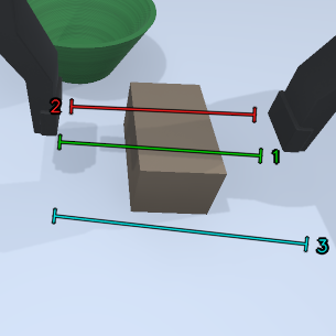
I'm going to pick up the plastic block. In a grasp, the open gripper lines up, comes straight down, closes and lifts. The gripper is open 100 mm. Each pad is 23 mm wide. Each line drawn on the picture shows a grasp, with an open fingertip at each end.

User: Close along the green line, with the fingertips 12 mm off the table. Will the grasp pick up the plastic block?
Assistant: Yes
